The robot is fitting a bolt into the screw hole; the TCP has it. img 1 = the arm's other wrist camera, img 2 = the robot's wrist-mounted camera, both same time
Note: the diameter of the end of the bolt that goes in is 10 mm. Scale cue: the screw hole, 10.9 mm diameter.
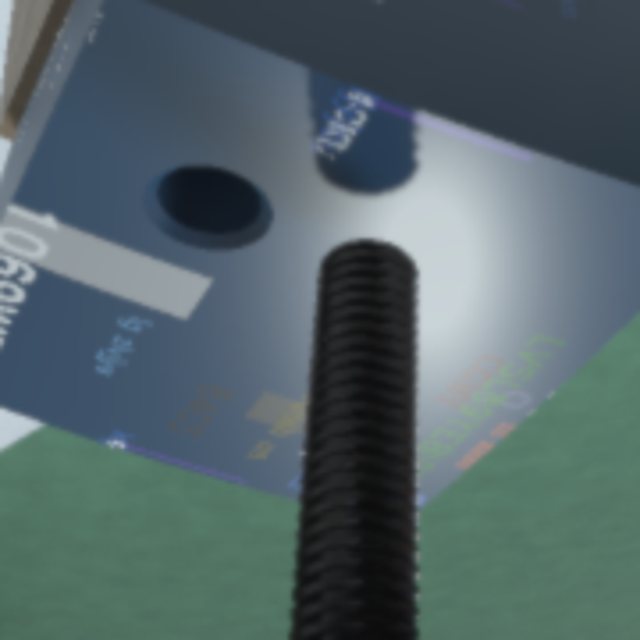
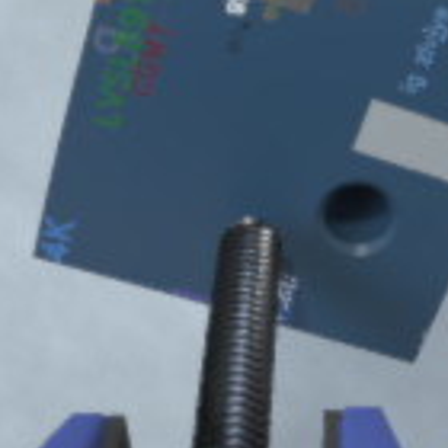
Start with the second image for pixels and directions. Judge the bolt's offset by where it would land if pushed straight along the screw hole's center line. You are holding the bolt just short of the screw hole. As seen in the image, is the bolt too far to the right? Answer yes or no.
No

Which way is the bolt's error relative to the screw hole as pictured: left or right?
Left

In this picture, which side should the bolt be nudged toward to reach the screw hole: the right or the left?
It should be nudged toward the right.

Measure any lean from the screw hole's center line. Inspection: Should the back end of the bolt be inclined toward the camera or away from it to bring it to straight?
The back end should be inclined 6° toward the camera.

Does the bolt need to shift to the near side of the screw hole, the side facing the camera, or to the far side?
near

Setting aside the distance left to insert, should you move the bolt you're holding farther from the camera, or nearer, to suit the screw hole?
Nearer
